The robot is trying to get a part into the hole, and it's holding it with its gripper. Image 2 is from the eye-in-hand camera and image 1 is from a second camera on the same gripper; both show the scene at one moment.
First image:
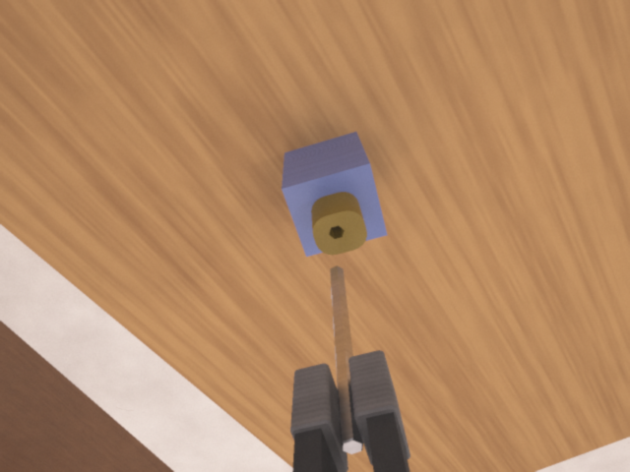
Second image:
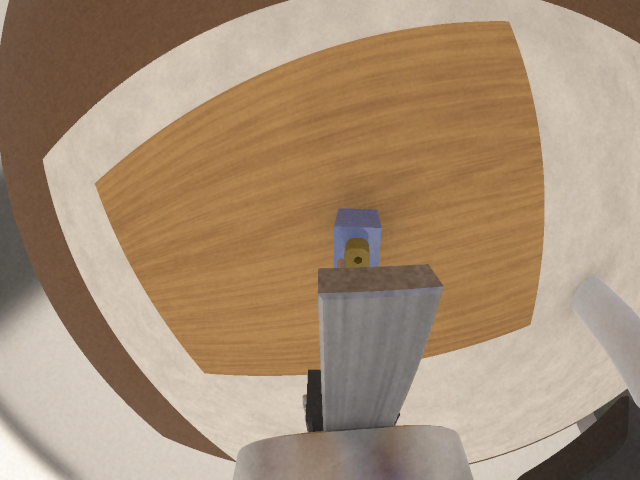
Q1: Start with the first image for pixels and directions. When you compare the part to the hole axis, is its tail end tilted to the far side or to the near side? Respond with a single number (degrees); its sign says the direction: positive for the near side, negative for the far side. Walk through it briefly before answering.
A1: If it were straight, the part would be seen about 35° from end-on
It's seen about 33° from end-on
Its tail end leans 35 - 33 = 2° to the near side, so its tip points to the far side
Answer: 2

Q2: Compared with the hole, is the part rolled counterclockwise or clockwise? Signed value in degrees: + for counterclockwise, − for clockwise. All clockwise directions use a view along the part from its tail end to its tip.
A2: 12

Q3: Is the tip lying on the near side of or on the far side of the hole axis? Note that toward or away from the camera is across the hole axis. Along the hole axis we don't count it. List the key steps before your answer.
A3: The first image: tip at (336, 271), hole at (336, 232)
The second image: tip at (341, 261), hole at (358, 260)
Let g be the gap along the axis, d the offset away from the first image's camera, and s the offset to the right in the first image
s ≈ -2.2 mm
In the first image it looks 14.3 mm out along the axis: 0.5 g + 0.87 d + 0.01 s = 14.3
In the second image it looks 1.0 mm out along the axis: 0.48 g - 0.15 d + 0.86 s = 1.0
Solving: g = 9.5 mm, d = 11.0 mm
Answer: far side
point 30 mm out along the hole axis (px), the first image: (344, 278)
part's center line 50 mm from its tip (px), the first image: (345, 371)
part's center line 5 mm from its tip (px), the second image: (341, 265)
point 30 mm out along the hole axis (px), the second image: (357, 285)
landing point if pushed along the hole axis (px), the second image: (342, 254)
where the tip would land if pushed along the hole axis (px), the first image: (334, 257)

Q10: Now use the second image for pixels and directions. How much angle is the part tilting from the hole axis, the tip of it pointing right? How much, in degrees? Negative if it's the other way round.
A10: -2
